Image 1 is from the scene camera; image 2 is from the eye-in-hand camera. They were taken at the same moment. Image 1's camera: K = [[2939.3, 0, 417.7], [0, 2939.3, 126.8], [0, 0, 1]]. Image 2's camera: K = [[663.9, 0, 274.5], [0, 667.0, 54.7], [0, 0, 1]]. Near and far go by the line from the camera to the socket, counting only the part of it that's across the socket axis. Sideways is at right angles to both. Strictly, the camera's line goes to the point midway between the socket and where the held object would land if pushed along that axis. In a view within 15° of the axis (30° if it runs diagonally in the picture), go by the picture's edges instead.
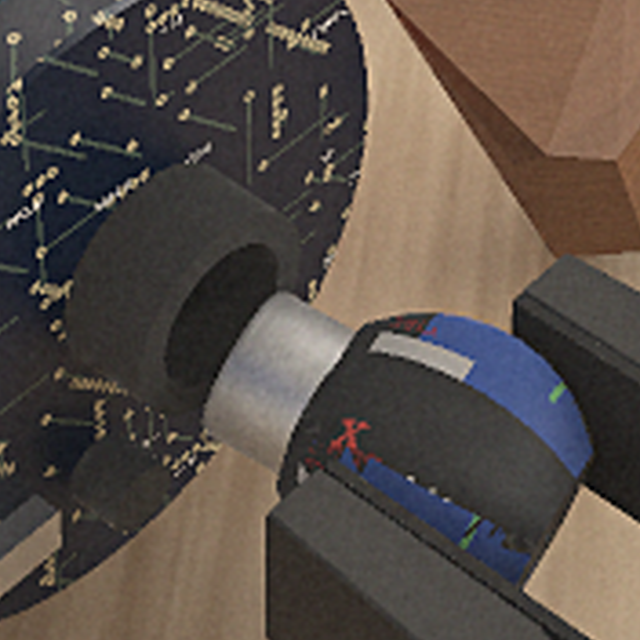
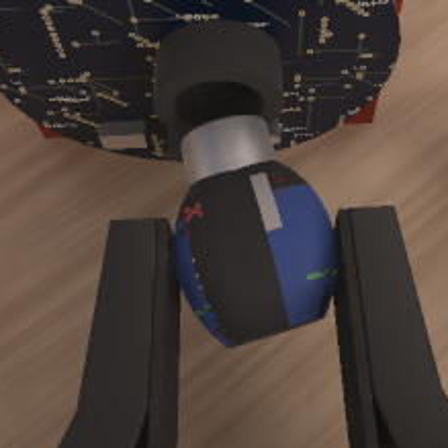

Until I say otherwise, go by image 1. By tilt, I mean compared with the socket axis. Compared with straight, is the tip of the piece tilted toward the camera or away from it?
The tip is tilted 16° toward the camera.

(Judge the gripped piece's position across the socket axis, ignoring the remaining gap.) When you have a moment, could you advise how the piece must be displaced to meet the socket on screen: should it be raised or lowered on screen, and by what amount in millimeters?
Raised, 2.2 mm

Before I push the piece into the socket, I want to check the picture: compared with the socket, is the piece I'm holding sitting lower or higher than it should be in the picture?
lower

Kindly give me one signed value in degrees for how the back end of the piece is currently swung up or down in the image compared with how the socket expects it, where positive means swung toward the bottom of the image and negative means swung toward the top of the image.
-5°

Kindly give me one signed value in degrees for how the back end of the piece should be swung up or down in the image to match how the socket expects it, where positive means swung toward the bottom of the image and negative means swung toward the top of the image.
+5°

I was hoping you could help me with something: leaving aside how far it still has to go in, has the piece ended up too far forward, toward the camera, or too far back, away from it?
back

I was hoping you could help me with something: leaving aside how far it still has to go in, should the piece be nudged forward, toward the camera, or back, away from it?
forward
